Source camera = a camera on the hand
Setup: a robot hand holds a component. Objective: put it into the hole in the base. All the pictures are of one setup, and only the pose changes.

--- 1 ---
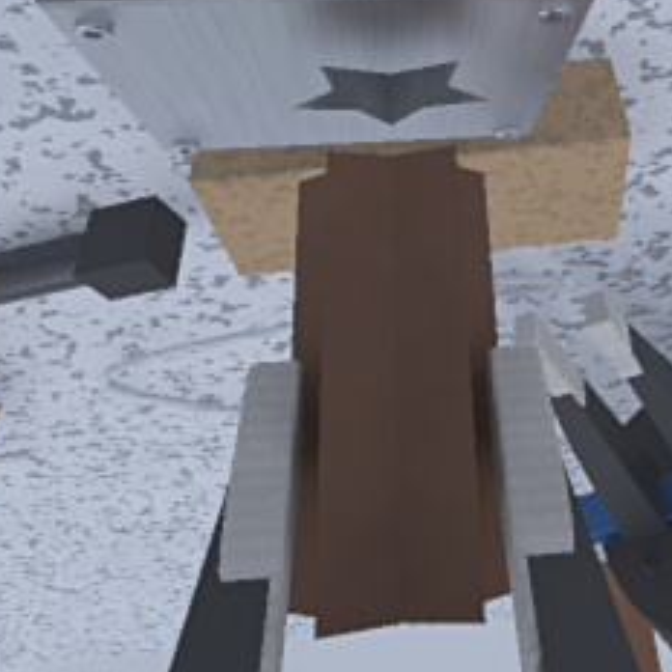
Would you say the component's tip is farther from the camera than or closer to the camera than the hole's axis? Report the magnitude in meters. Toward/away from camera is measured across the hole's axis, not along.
0.0000 m
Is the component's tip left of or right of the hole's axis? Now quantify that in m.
0.0000 m
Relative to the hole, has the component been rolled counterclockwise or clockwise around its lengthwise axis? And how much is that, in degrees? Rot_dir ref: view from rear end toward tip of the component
0°
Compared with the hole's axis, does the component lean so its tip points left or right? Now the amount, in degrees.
0°
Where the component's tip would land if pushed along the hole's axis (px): (390, 94)

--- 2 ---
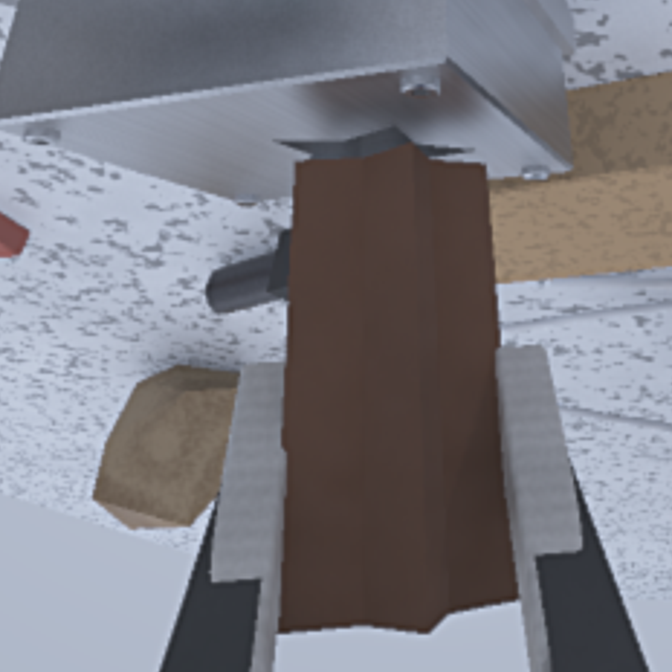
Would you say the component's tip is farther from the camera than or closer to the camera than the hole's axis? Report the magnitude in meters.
0.0060 m closer
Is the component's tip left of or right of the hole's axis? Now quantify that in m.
0.0024 m right
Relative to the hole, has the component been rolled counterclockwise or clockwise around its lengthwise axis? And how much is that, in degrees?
1° clockwise
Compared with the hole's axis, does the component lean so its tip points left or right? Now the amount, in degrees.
2° left
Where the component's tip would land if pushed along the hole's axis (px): (386, 144)

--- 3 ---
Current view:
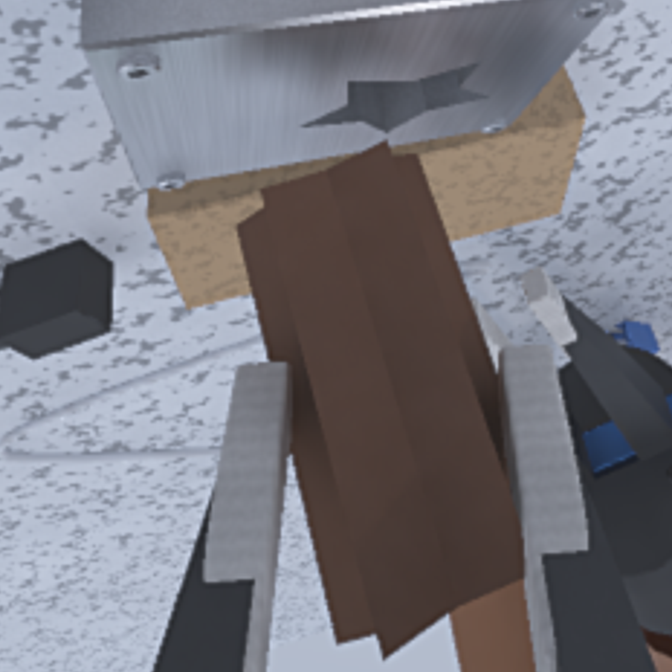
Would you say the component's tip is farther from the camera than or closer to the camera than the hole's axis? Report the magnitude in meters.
0.0024 m closer
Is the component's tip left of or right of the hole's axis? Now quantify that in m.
0.0128 m left
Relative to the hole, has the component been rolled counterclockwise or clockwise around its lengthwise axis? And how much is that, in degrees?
7° counterclockwise
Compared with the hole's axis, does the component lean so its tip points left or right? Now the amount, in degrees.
10° left
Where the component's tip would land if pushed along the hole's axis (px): (319, 114)

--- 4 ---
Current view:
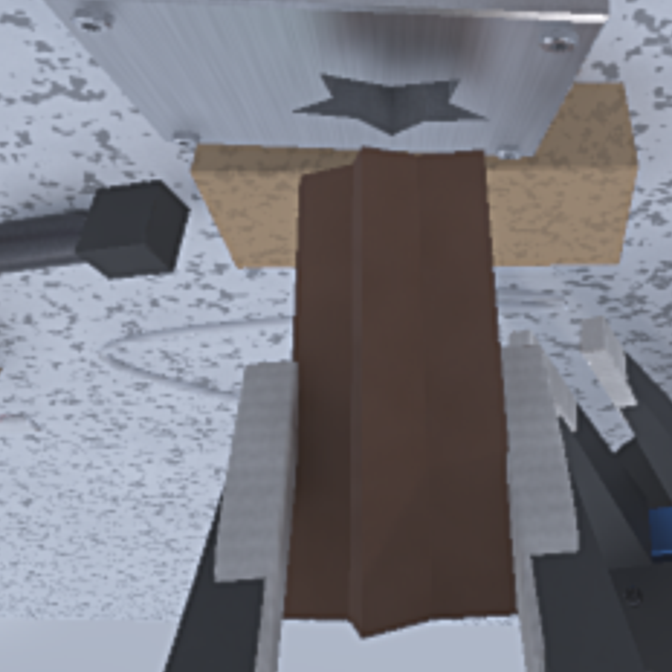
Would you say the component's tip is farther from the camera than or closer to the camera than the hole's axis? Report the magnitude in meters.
0.0009 m farther
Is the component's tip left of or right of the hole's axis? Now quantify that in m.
0.0021 m right
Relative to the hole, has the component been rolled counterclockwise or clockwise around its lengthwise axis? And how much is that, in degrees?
16° clockwise
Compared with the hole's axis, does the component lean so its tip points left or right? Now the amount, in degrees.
5° left
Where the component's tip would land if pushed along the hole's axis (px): (403, 108)

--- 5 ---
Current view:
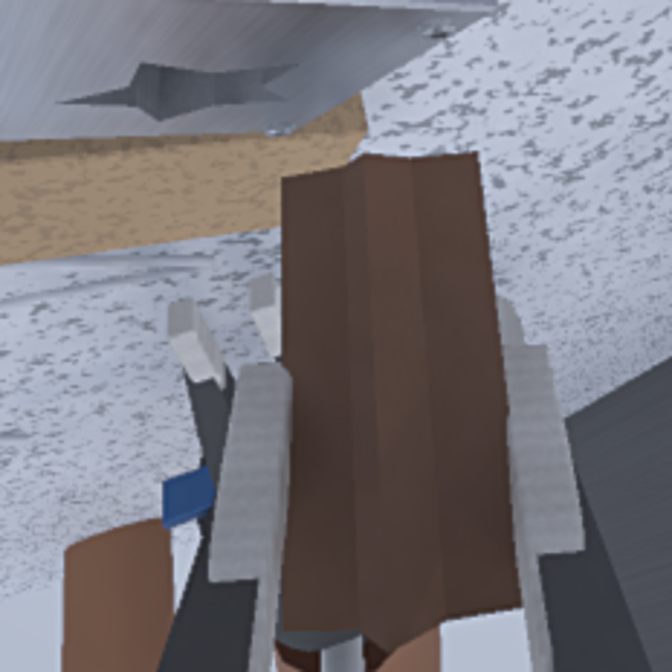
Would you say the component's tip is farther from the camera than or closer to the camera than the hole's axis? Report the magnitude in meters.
0.0105 m farther
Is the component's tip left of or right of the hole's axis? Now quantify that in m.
0.0266 m right
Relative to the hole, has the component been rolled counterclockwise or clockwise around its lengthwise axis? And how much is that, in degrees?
3° counterclockwise
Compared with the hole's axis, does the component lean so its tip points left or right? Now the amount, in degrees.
2° right
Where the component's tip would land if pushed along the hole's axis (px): (378, 90)

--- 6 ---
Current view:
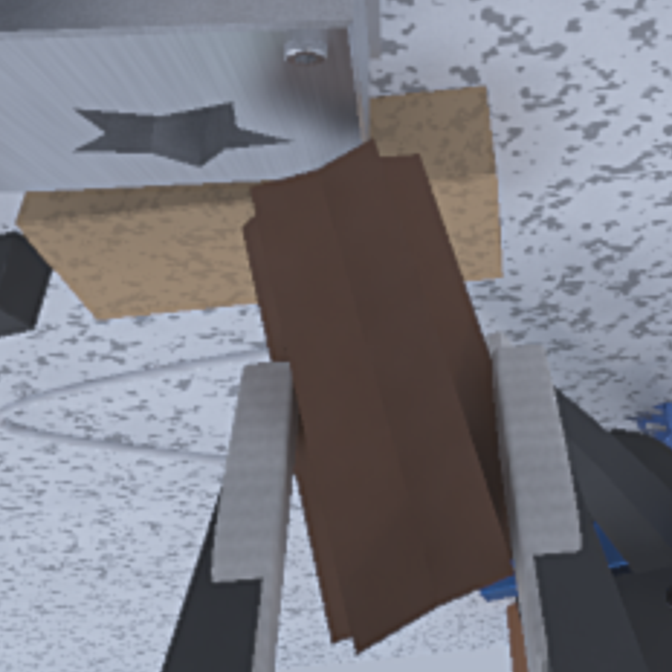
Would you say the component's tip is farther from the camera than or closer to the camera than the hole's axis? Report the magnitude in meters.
0.0059 m farther
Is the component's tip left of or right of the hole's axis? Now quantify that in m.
0.0219 m right
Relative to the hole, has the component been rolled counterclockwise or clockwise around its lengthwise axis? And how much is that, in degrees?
6° counterclockwise
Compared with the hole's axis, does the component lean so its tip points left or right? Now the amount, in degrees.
17° left
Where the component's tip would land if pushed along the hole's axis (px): (327, 148)

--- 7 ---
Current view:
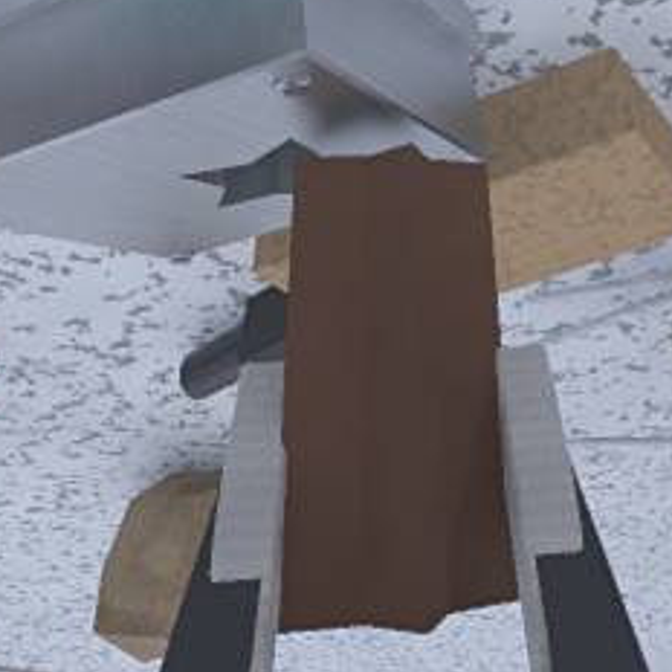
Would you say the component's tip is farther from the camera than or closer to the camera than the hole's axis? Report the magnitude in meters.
0.0119 m closer
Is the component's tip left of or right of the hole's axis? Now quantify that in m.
0.0160 m right
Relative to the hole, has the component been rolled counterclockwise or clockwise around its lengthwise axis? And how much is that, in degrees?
3° clockwise
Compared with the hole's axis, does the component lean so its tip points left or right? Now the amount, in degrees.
6° right
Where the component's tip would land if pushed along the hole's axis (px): (382, 135)

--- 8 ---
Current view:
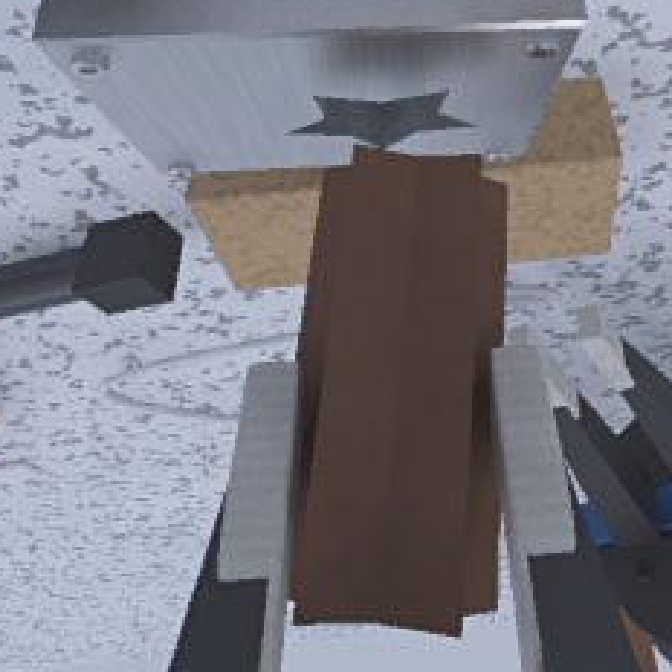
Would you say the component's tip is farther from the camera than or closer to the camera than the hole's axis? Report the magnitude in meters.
0.0046 m closer
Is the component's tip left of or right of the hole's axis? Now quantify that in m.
0.0051 m right
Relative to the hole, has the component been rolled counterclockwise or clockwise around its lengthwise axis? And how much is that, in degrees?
0°
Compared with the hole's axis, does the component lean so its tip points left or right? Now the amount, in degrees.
7° right
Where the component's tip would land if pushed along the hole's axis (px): (414, 110)
